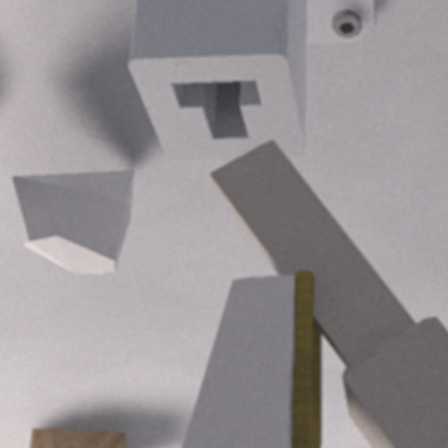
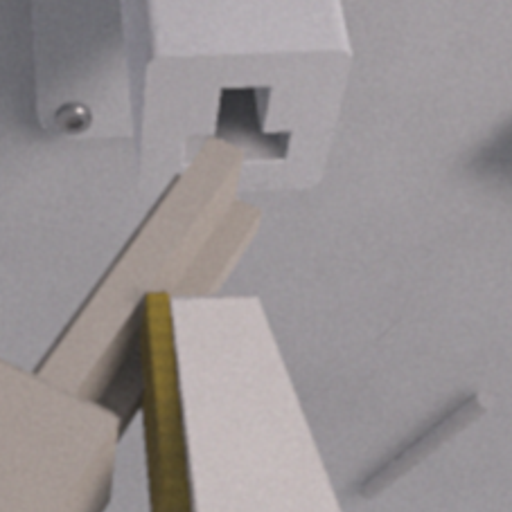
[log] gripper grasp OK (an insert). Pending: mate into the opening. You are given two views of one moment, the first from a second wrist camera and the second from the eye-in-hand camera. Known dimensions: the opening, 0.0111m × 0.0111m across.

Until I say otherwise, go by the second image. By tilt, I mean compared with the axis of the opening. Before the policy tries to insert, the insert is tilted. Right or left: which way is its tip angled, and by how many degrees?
Right, 31 degrees
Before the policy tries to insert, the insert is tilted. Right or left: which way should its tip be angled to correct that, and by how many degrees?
Left, 31 degrees
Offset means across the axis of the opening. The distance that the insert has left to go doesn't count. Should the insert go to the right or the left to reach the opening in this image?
The right
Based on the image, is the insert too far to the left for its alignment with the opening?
Yes
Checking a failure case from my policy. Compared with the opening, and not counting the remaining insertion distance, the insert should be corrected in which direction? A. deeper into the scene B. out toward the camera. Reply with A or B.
A
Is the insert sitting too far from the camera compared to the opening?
No
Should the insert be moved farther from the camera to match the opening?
Yes
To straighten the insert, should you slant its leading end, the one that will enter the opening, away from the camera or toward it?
toward
